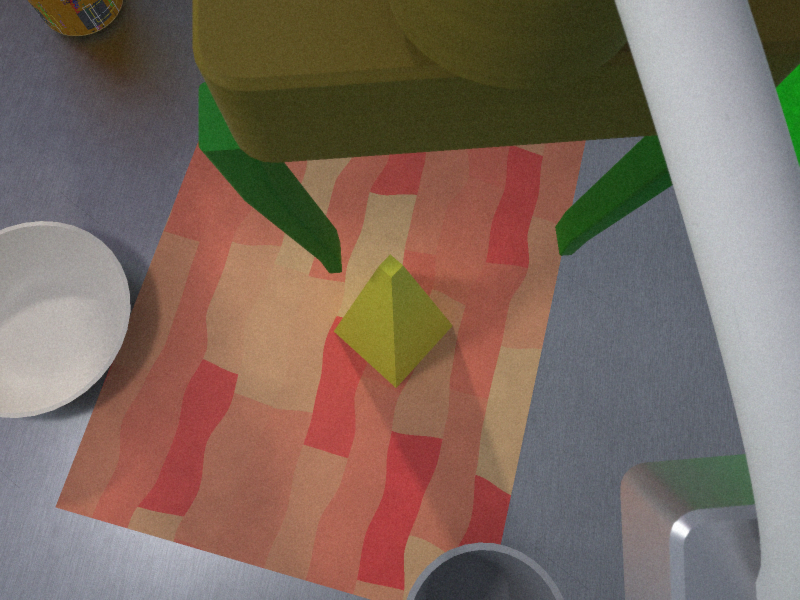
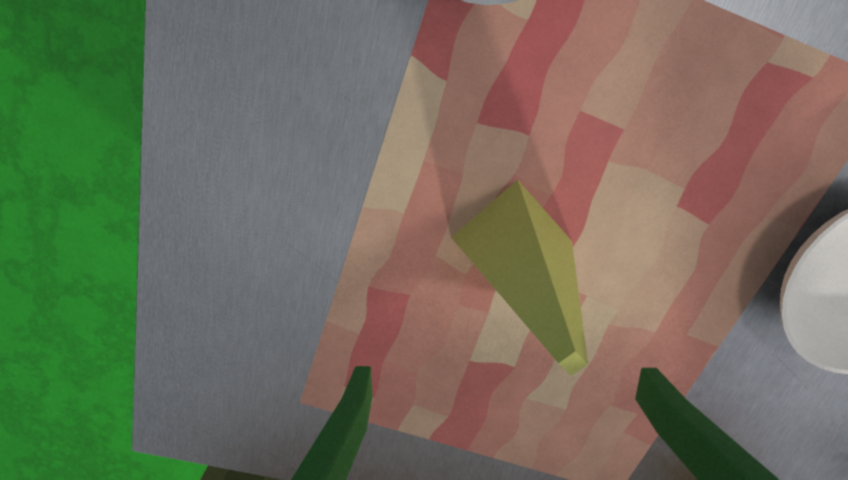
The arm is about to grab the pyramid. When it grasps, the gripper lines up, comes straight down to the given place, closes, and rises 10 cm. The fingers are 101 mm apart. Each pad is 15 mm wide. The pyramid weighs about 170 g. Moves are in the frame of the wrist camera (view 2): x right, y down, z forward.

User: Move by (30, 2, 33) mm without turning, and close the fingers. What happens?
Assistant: A finger catches its edge, and pushes it aside.

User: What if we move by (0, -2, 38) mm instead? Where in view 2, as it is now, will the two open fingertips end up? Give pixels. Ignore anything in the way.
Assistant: (381, 351) and (598, 352)

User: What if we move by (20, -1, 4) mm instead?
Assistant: (424, 376) and (684, 377)

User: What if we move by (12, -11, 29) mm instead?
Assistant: (405, 337) and (633, 338)

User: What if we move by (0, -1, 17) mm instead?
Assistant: (376, 368) and (618, 369)

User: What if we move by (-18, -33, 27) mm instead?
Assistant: (338, 288) and (567, 289)

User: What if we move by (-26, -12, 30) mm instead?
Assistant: (320, 334) and (547, 336)

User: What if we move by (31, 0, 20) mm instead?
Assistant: (449, 367) and (687, 369)
